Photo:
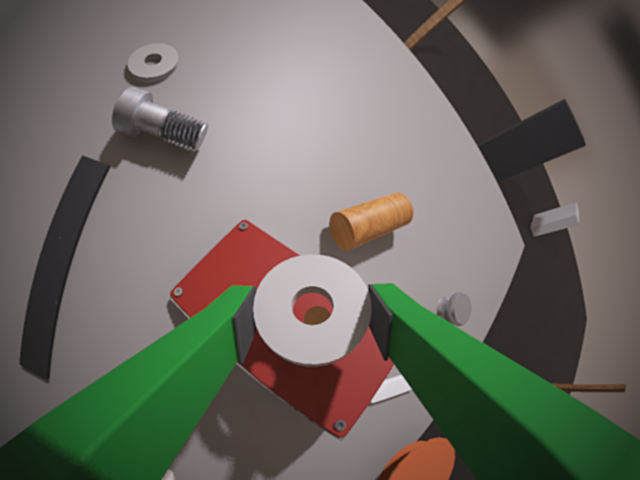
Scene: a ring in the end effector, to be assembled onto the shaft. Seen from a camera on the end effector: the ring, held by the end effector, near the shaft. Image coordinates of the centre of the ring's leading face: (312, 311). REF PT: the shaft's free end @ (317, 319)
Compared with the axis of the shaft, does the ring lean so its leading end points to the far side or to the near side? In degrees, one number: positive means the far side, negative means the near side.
-2
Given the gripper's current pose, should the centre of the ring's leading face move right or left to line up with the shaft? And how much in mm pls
Right, 2 mm
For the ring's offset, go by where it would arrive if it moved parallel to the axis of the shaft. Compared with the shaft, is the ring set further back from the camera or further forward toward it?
Further back
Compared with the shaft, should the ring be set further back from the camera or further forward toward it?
Further forward
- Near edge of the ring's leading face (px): (312, 366)
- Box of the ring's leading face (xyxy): [257, 262, 368, 366]
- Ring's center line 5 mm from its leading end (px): (312, 306)
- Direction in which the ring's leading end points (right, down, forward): [-0.01, 0.58, 0.82]
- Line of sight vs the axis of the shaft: 16 degrees
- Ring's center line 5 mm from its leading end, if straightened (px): (312, 306)
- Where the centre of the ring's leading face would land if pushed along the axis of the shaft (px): (312, 317)
